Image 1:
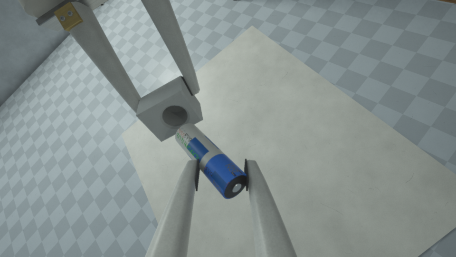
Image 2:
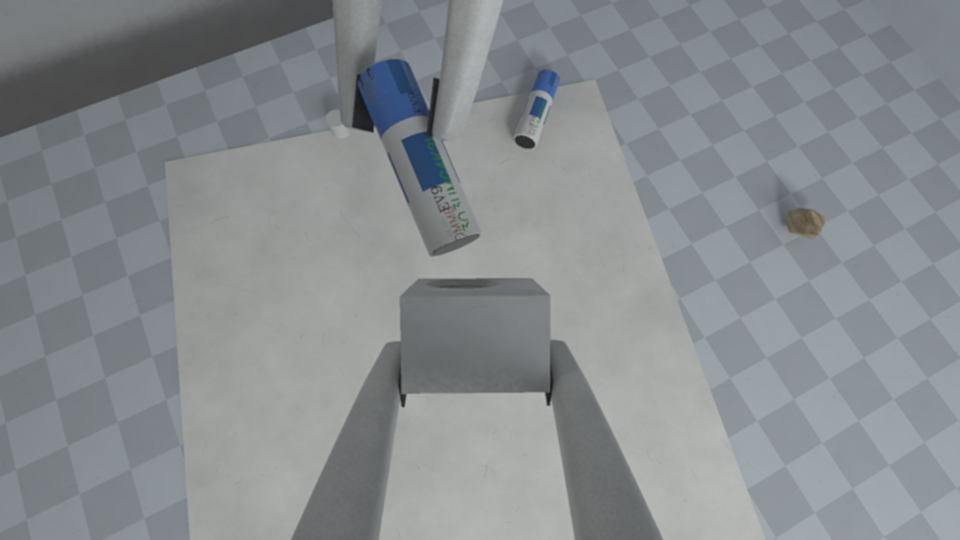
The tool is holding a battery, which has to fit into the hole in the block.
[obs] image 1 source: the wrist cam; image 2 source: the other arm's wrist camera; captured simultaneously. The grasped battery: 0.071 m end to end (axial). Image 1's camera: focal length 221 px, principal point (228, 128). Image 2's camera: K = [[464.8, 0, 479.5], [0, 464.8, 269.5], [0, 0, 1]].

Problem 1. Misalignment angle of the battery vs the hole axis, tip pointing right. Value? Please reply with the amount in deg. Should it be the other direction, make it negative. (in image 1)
-25
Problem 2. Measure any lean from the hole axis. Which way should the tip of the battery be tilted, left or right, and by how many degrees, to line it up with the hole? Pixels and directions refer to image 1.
Right, 25 degrees
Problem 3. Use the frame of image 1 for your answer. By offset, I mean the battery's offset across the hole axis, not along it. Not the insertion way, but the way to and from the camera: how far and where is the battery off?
9 mm too far from the camera
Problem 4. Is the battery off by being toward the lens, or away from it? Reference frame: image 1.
Away from the lens, 9 mm.
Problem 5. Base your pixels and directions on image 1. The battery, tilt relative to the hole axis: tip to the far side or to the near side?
Far side
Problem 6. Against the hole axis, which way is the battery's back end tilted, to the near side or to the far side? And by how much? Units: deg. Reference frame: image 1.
Near side, 3°
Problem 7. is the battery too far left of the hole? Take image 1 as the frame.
no
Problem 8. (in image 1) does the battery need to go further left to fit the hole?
yes
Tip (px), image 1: (186, 133)
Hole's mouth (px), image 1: (175, 117)
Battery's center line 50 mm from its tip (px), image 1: (218, 168)
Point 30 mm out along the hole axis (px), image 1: (175, 138)
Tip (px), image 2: (456, 245)
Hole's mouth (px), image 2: (463, 283)
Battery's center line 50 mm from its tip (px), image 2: (404, 123)
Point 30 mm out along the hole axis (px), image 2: (462, 194)
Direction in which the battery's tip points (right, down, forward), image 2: [0.39, 0.92, -0.09]
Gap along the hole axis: 12 mm
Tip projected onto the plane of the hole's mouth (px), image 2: (456, 279)
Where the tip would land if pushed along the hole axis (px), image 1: (185, 125)
